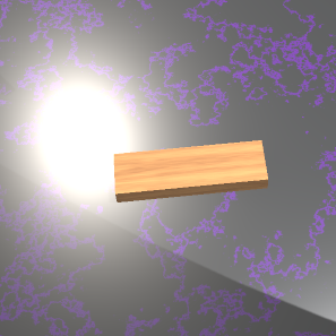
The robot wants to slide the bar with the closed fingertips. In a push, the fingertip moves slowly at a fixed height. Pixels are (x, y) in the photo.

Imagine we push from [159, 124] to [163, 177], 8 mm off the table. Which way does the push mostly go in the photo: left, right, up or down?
down

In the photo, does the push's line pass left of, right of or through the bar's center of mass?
Left of it

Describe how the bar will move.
It slides, and turns counterclockwise by about 25° (seen from above).
